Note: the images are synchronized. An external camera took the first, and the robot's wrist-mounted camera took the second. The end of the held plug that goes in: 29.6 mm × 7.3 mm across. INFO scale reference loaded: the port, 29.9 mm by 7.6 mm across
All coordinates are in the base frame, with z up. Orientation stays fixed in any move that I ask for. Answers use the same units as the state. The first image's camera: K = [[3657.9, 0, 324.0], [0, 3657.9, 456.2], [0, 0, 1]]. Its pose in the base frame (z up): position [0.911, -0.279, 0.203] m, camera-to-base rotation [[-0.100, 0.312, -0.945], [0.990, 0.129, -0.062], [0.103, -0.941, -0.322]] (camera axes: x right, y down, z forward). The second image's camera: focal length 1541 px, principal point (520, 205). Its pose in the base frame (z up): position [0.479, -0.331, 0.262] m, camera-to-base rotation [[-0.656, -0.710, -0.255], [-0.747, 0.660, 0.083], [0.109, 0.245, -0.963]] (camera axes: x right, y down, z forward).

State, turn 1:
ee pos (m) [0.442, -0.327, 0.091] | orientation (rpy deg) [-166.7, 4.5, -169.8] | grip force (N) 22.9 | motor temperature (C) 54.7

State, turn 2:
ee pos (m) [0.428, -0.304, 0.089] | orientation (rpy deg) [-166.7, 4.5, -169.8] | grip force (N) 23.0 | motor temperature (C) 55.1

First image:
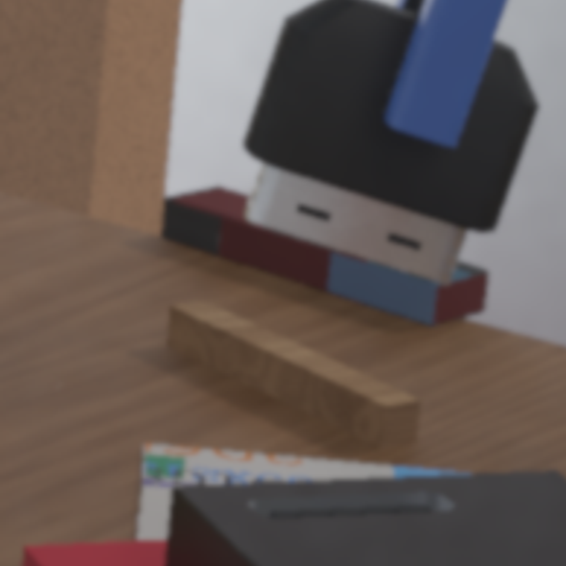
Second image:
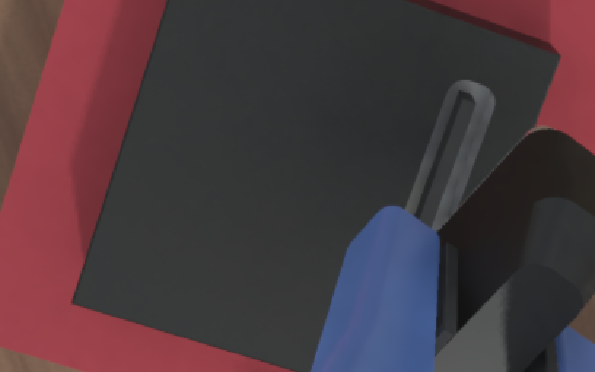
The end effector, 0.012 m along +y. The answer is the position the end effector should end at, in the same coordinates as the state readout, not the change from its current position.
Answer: [0.428, -0.292, 0.089]
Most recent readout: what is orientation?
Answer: [-166.7, 4.5, -169.8]
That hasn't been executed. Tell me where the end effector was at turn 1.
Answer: [0.442, -0.327, 0.091]
